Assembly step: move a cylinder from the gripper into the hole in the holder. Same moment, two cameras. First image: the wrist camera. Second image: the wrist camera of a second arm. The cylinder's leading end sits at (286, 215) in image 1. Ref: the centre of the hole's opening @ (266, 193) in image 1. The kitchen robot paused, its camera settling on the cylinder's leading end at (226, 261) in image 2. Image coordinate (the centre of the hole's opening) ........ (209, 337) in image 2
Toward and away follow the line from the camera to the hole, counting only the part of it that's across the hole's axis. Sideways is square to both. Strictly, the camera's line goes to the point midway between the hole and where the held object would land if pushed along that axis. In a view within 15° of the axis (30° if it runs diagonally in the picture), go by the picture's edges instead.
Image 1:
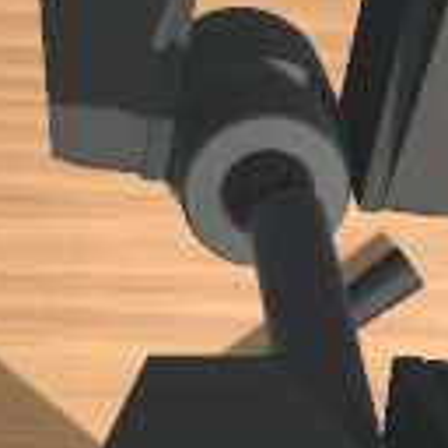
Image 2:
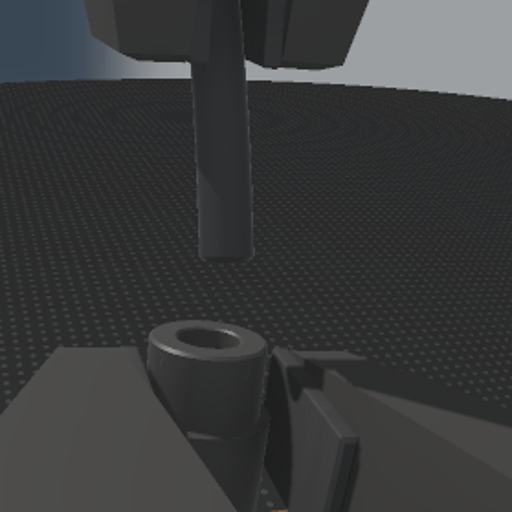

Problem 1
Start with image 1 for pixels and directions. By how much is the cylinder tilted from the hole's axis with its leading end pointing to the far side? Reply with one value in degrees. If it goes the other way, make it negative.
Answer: -11

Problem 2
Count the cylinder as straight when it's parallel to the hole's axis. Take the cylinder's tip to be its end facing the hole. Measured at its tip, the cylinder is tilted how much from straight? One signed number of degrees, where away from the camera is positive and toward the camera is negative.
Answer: -11°

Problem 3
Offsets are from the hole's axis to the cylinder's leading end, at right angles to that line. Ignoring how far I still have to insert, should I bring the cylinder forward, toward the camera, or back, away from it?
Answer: I should bring it back.

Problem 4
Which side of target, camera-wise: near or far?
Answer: Near.

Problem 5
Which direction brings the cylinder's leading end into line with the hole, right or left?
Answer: Left

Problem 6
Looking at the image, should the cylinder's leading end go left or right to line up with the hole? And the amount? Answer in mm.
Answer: Left, 1.1 mm

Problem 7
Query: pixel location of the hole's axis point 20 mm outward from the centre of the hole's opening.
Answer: (298, 309)

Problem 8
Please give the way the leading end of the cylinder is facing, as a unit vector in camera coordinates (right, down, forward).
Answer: [0.00, -0.73, 0.68]

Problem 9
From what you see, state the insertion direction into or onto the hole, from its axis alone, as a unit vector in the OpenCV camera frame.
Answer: [0.03, -0.58, 0.81]

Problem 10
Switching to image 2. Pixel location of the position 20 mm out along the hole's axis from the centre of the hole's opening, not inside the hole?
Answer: (221, 180)

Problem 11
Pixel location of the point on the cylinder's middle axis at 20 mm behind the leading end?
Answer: (219, 95)

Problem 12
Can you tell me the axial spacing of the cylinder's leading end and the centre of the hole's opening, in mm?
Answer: 10.8 mm

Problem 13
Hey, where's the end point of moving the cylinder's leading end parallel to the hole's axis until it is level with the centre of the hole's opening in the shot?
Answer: (218, 346)

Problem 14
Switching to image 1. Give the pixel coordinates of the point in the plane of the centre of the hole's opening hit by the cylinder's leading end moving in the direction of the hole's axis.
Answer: (269, 159)

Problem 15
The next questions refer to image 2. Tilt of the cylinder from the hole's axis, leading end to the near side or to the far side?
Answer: Near side

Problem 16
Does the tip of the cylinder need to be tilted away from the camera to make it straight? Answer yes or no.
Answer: yes
